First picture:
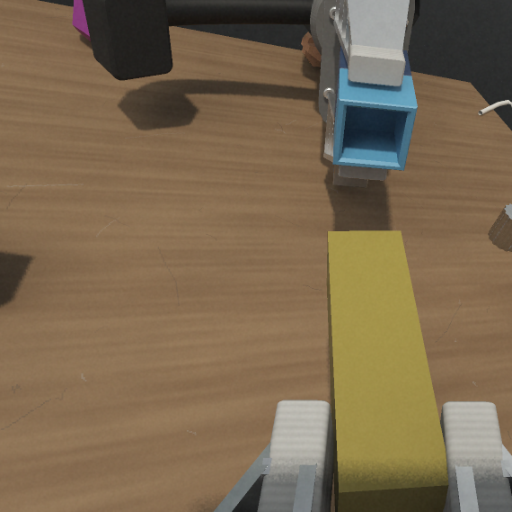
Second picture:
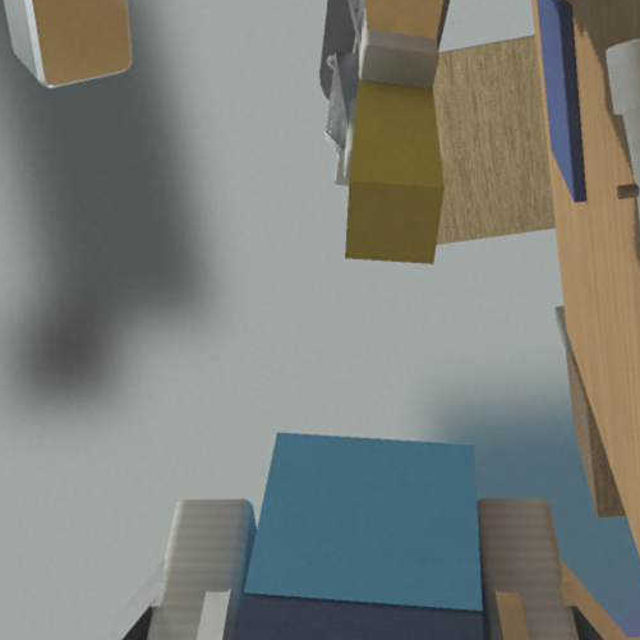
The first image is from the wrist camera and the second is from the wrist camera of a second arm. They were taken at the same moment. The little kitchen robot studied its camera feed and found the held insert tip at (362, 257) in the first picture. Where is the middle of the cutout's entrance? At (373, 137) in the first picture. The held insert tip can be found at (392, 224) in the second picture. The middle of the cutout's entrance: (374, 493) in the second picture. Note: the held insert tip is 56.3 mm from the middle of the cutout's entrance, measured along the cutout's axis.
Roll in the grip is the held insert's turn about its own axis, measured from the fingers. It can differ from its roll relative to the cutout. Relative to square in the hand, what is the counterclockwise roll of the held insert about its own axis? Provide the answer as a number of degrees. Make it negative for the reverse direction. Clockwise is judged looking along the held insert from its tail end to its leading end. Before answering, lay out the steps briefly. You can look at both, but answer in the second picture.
Across its leading end, its midline runs from (347, 221) to (438, 227)
Square in the fingers, that would run from (347, 217) to (438, 230)
So it's rolled about 5° clockwise
Answer: -5
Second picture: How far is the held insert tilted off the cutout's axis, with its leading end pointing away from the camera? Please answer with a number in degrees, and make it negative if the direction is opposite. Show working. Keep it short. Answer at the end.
Leading end at (392, 224)
50 mm back along its center line: (392, 113)
If it were straight, that would be at (402, 104)
The difference has a component of 9.9 px away from the camera
At about 3.69 px/mm, that's 9.9 / 3.69 = 2.7 mm
Its tail end leans asin(2.7 / 50) = 3° that way, so its leading end points towards the camera
Answer: -3
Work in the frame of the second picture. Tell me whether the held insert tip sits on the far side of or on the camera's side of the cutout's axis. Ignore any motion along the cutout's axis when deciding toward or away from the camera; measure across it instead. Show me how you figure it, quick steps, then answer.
The second picture: leading end at (392, 224), cutout at (374, 493)
The first picture: leading end at (362, 257), cutout at (373, 137)
Let g be the gap along the axis, d the offset away from the second picture's camera, and s the offset to the right in the second picture
s ≈ -0.3 mm
In the second picture it looks 49.5 mm out along the axis: 0.83 g - 0.56 d = 49.5
In the first picture it looks -4.8 mm across the axis (right is positive): 0.99 d - 0.15 s = -4.8
Solving: g = 56.3 mm, d = -4.9 mm
Answer: Camera's side
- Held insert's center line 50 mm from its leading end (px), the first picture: (383, 446)
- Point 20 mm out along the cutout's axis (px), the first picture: (375, 173)
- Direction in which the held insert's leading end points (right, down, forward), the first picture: [-0.10, -0.66, 0.75]
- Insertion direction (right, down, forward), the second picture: [-0.08, 0.62, -0.78]
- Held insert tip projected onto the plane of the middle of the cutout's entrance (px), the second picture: (373, 472)
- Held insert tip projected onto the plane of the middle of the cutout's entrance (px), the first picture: (358, 135)
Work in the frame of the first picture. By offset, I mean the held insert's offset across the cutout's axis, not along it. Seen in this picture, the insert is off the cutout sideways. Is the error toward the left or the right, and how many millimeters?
Toward the left, 4.8 mm
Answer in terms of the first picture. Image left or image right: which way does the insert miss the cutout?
Image left
